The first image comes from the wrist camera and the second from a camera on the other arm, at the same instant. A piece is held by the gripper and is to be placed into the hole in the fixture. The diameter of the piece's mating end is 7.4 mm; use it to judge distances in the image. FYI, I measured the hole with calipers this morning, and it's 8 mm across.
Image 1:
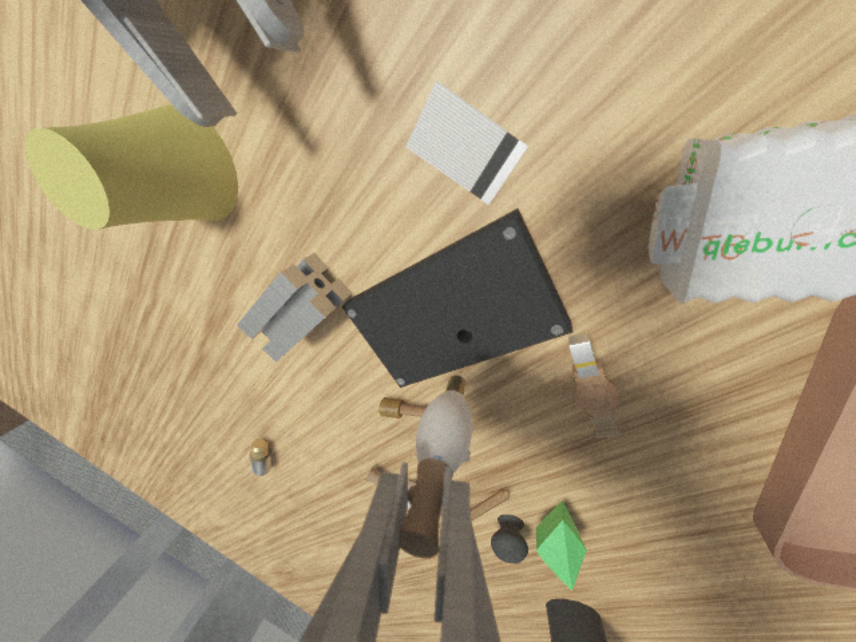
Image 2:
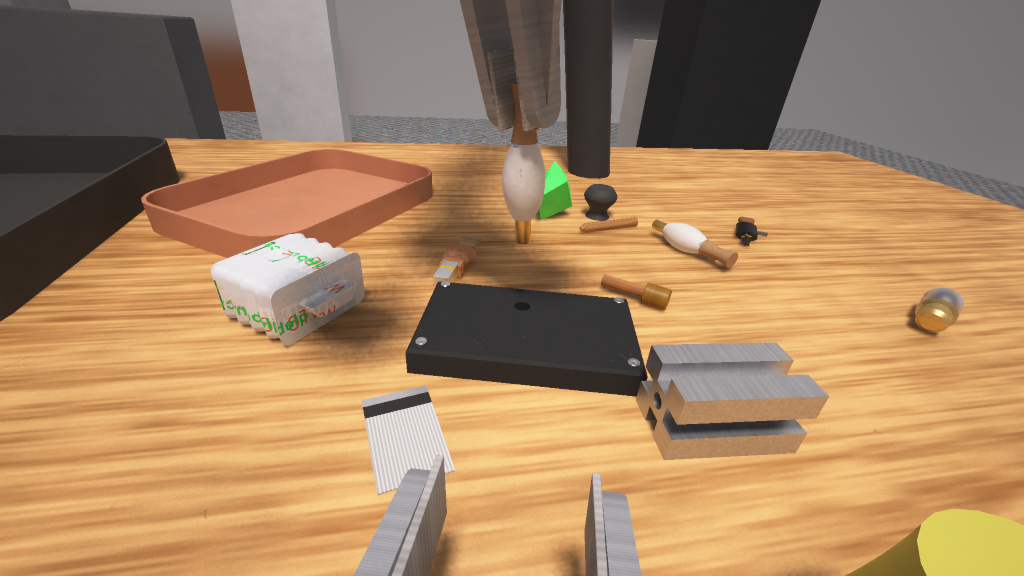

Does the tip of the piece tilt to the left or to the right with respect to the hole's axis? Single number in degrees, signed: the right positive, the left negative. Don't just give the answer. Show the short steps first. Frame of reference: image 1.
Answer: Tip at (457, 381)
50 mm back along its center line: (431, 485)
If it were straight, that would be at (424, 487)
The difference has a component of 6.3 px to the right
At about 3.41 px/mm, that's 6.3 / 3.41 = 1.8 mm
Its tail end leans asin(1.8 / 50) = 2° that way, so its tip points to the left
Answer: -2
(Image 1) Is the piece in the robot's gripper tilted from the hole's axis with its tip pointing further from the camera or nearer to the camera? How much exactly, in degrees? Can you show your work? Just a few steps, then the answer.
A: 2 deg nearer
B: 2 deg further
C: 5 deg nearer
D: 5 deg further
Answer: If it were straight, the piece would be seen about 41° from end-on
It's seen about 39° from end-on
Its tail end leans 41 - 39 = 2° nearer to the camera, so its tip points further from the camera
Answer: B
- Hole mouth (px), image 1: (464, 336)
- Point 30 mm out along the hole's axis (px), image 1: (451, 372)
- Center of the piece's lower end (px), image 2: (522, 240)
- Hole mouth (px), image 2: (522, 306)
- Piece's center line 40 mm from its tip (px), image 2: (524, 154)
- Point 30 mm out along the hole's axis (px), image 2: (527, 252)
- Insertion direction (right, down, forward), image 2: [-0.06, 0.86, 0.51]
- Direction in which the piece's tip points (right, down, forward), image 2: [0.00, 0.86, 0.52]
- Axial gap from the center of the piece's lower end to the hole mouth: 34.7 mm
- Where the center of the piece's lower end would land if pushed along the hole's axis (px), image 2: (517, 303)
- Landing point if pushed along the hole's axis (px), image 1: (471, 338)
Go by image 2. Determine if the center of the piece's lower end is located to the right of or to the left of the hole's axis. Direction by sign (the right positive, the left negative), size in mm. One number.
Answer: -2.5
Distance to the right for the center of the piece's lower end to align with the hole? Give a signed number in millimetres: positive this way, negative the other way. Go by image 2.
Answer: 2.5
